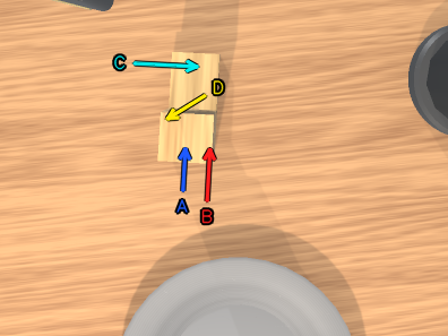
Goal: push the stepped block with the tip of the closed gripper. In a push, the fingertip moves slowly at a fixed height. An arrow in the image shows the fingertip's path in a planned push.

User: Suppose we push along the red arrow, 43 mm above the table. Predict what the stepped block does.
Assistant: It slides, and turns counterclockwise by about 15° (seen from above).
